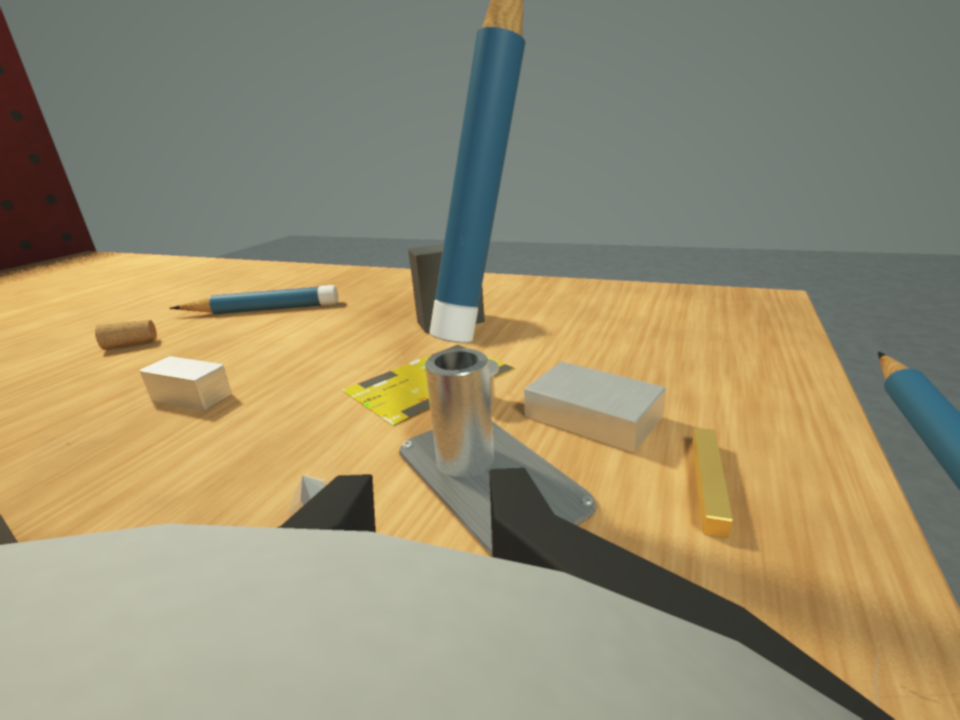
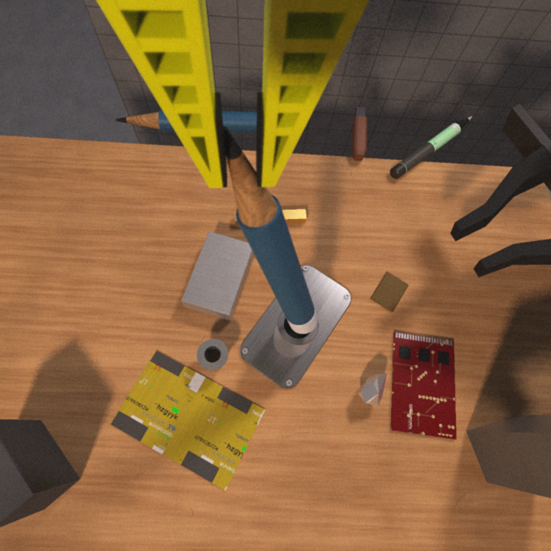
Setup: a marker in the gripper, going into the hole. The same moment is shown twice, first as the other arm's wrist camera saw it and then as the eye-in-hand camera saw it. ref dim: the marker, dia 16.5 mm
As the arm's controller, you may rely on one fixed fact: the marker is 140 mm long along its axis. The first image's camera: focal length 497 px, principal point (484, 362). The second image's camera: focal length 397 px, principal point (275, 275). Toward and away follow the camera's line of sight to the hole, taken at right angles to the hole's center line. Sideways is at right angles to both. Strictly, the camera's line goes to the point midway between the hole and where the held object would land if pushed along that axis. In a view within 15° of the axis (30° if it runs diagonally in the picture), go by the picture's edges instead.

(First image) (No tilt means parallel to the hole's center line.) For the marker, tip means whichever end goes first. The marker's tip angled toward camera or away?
toward

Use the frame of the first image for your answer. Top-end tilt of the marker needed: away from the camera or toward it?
The top end needs tilting 11° toward the camera.

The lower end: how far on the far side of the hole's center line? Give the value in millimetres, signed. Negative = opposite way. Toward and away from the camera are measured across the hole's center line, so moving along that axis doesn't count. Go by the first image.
-1.7

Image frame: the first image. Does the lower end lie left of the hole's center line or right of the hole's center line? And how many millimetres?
left, 1.3 mm

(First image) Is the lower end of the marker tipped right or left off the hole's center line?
left

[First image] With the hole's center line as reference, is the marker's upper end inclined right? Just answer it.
yes
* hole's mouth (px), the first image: (456, 360)
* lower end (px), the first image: (450, 338)
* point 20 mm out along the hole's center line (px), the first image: (451, 312)
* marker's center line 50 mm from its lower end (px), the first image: (473, 203)
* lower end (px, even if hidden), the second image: (303, 320)
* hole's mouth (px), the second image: (298, 324)
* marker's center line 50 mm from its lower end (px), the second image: (286, 280)
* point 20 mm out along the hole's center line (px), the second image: (302, 315)
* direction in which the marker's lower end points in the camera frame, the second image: [0.22, 0.48, 0.85]
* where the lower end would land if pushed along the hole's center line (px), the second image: (301, 325)
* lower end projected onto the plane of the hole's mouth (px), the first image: (453, 362)
